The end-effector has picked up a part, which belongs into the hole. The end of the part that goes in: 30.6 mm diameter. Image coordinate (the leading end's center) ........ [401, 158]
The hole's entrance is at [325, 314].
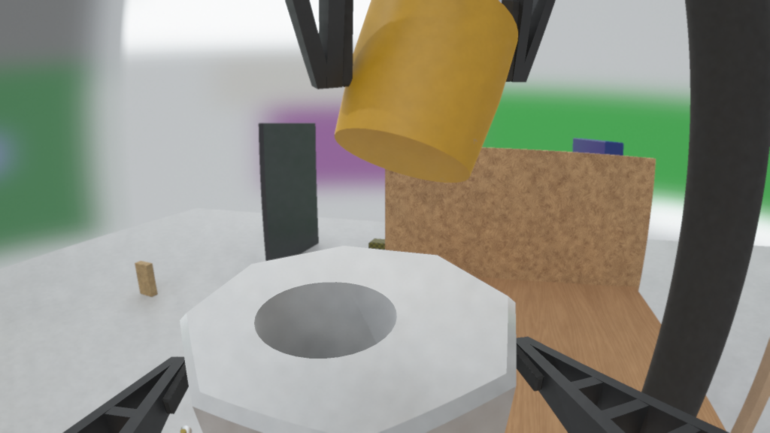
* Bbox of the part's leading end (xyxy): [334, 128, 469, 182]
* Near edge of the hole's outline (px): [320, 358]
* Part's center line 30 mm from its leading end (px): [441, 29]
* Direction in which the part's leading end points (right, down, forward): [-0.29, 0.95, -0.12]
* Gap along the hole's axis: 33 mm
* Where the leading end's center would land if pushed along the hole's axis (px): [400, 312]

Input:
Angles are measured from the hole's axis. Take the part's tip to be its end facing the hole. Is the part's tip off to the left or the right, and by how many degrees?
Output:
The left, 19°

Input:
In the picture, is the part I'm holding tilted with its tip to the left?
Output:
Yes

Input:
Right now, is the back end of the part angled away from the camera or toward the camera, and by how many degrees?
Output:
Away from the camera, 23 degrees

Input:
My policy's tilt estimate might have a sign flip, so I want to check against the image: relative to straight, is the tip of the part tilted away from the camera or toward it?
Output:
The tip is tilted toward the camera.
